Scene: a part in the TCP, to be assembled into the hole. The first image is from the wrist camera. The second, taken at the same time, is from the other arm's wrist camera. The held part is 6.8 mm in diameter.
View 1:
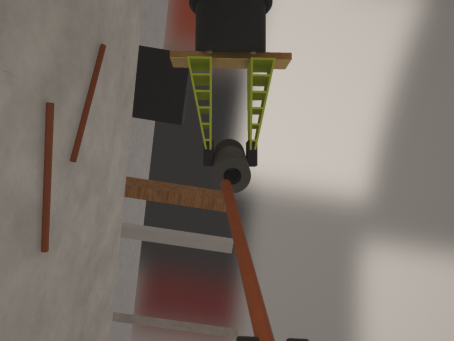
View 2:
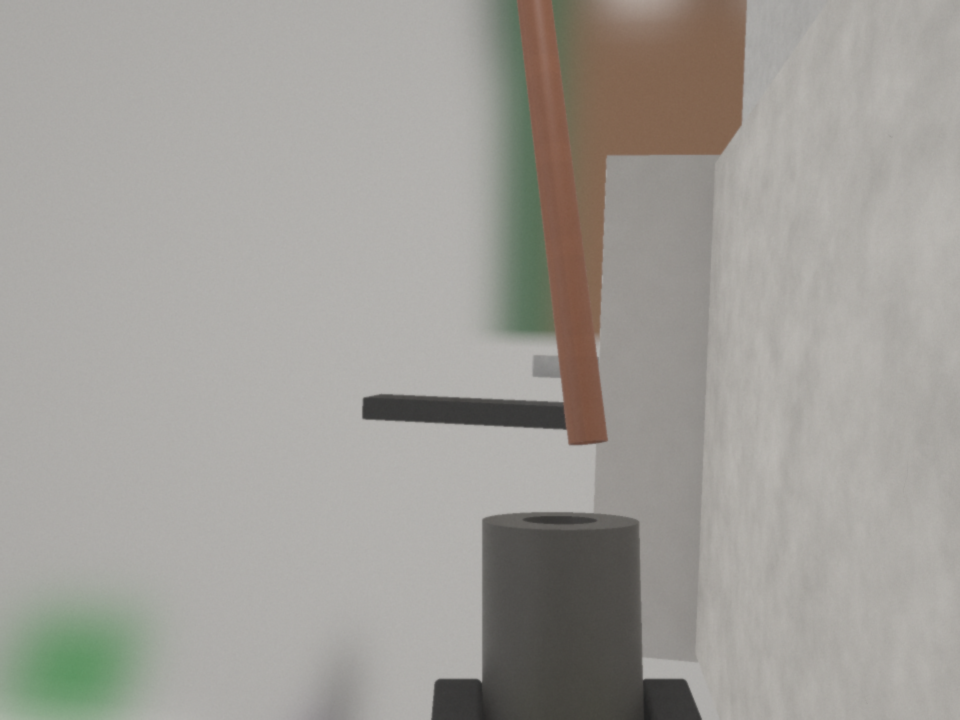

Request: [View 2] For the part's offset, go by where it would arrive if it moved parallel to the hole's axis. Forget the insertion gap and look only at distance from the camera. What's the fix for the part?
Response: Move it toward the camera.
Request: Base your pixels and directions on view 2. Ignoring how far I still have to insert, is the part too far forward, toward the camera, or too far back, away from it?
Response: It's too far back.
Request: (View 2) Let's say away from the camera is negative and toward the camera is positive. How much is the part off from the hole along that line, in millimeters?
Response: -1.3 mm
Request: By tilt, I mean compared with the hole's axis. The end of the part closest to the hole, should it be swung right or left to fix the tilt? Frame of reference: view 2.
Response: It should be swung left.
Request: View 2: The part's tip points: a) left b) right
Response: b
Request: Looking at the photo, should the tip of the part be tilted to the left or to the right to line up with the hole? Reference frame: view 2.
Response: To the left.
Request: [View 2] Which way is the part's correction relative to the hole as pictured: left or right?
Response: Left
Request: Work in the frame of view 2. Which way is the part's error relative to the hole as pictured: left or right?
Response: Right
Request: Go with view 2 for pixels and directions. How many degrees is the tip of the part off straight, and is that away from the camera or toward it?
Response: 6°, toward the camera
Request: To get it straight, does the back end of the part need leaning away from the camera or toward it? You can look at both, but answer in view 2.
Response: Toward the camera
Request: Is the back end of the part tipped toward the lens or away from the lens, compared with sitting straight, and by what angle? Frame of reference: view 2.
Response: Away from the lens, 6°
